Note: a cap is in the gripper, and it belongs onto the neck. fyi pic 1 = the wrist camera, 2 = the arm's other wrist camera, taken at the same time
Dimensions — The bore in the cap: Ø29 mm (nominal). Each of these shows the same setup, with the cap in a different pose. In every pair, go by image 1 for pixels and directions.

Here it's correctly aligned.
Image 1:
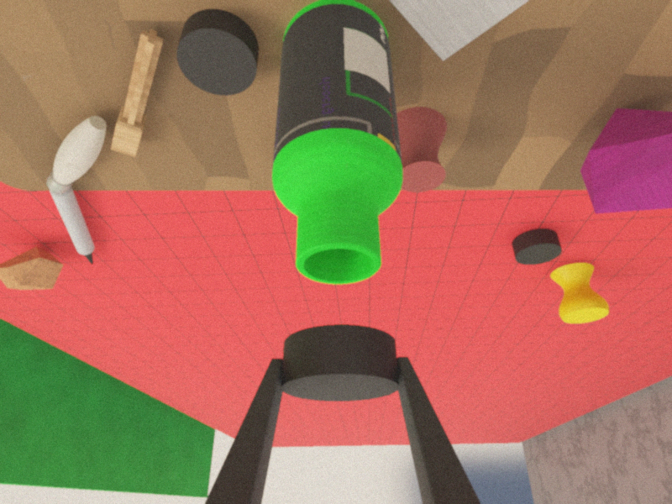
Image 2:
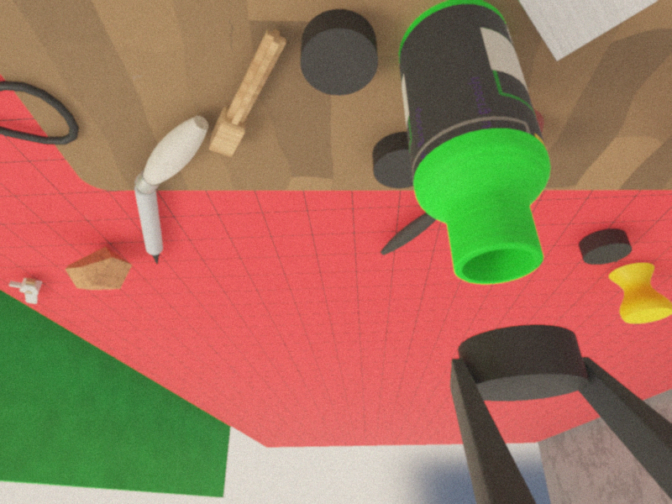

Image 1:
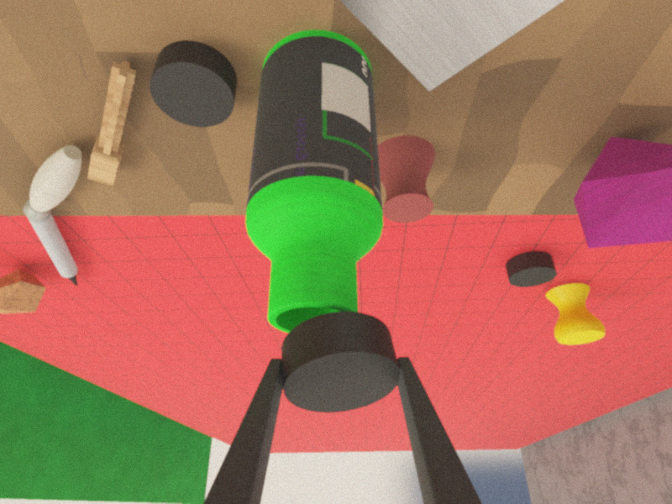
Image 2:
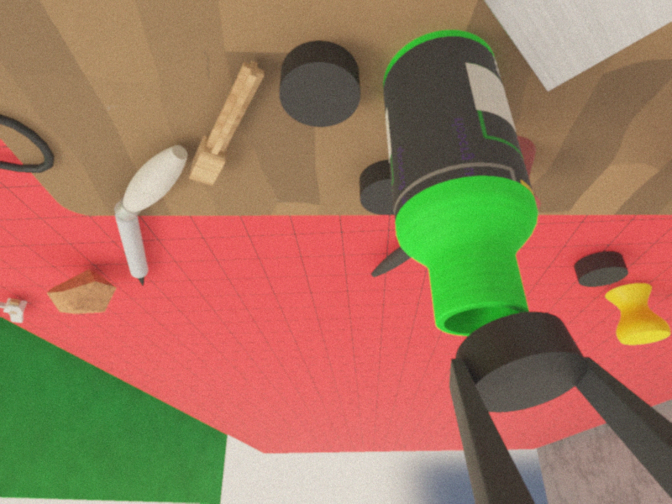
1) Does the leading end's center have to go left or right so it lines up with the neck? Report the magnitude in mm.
7 mm left
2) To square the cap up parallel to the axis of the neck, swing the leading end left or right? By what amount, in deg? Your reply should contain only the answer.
7° right
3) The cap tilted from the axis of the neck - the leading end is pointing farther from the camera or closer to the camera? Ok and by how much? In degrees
15° farther
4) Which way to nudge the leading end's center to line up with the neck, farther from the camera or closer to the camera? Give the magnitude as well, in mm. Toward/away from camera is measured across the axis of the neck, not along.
0 mm
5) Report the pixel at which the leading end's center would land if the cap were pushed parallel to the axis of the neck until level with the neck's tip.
(336, 321)
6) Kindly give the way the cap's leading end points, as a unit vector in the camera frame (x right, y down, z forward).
[-0.13, -0.70, 0.70]

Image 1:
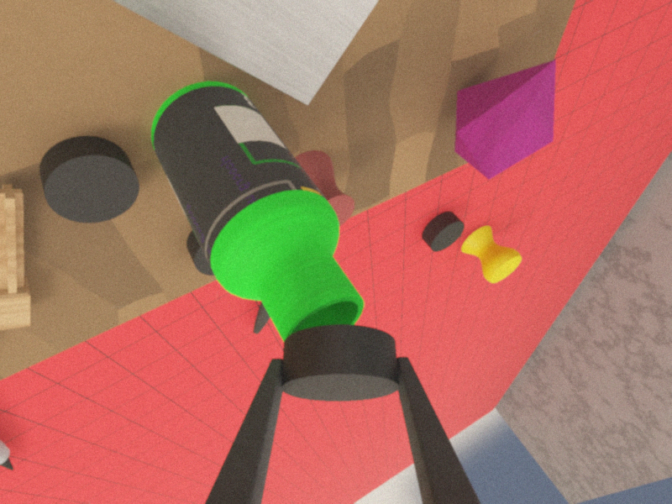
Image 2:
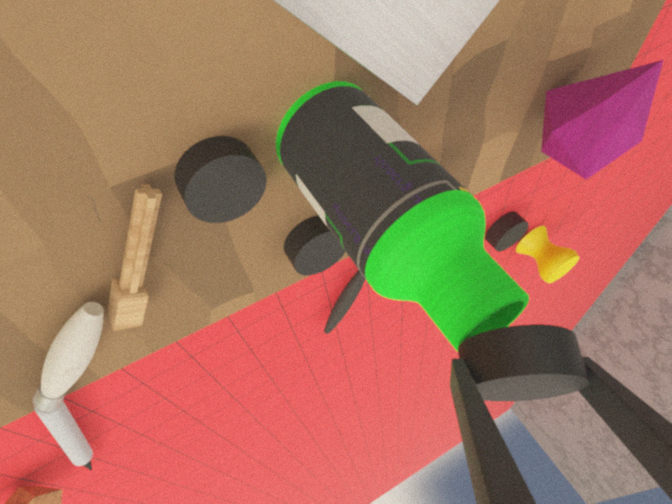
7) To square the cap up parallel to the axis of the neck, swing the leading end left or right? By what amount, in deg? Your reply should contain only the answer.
30° left
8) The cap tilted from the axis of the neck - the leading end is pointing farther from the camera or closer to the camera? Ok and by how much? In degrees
1° closer
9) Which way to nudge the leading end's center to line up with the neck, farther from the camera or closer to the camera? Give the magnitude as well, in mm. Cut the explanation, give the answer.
2 mm farther
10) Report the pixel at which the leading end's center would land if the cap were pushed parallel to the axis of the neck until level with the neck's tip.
(326, 322)
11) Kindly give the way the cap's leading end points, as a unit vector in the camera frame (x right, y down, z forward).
[-0.01, -0.87, 0.50]

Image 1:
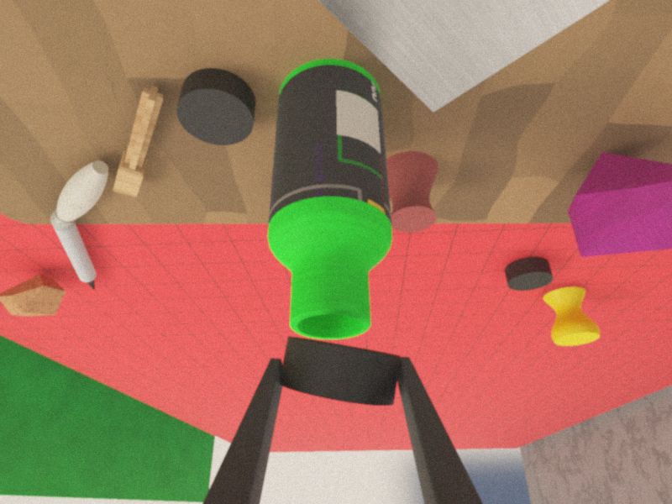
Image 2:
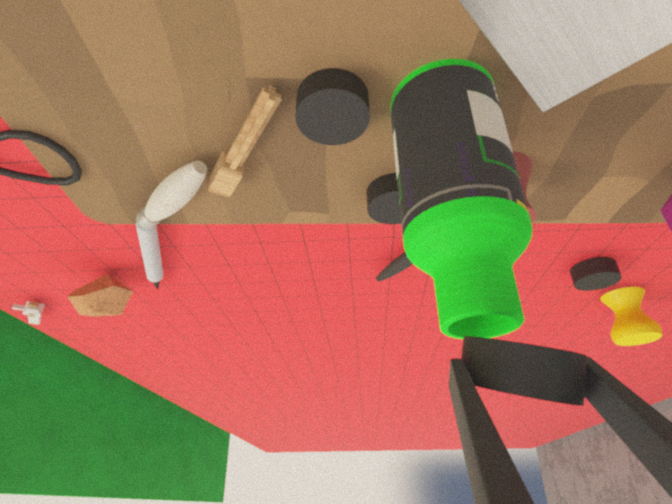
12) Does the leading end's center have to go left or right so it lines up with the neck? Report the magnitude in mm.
4 mm left
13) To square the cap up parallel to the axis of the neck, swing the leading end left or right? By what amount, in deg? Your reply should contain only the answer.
10° left
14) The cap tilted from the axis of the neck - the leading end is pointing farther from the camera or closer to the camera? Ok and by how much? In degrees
19° closer
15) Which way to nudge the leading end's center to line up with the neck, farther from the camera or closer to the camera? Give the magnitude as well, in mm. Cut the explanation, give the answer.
19 mm farther
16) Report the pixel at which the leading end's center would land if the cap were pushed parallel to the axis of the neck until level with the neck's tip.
(343, 304)
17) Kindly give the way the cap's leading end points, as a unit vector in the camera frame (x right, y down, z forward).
[0.17, -0.97, 0.18]
